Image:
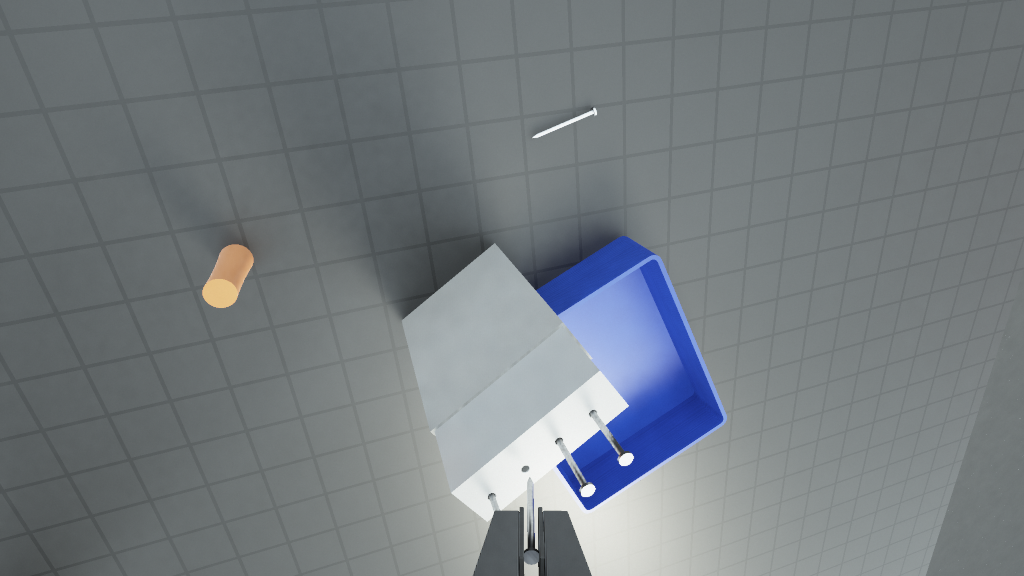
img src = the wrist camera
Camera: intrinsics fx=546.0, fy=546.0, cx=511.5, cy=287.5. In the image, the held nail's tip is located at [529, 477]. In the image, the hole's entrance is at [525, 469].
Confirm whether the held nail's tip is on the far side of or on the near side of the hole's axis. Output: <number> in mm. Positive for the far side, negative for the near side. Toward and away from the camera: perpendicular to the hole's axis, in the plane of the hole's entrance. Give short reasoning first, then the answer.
Tip at [529, 477], hole at [525, 469]
Gap along the axis ≈ 4.0 mm
Pushed straight in, it lands at [526, 469]
Its miss has a component of 0.3 px to the far side
Scale that way ≈ 2.19 px/mm
Offset = 0.3 / 2.19 = 0.1 mm
Answer: 0.1

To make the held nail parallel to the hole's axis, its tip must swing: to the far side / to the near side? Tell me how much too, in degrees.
near side, 14°

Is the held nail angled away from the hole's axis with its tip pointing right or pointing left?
right
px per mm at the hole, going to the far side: 2.2
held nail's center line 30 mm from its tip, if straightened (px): [563, 548]
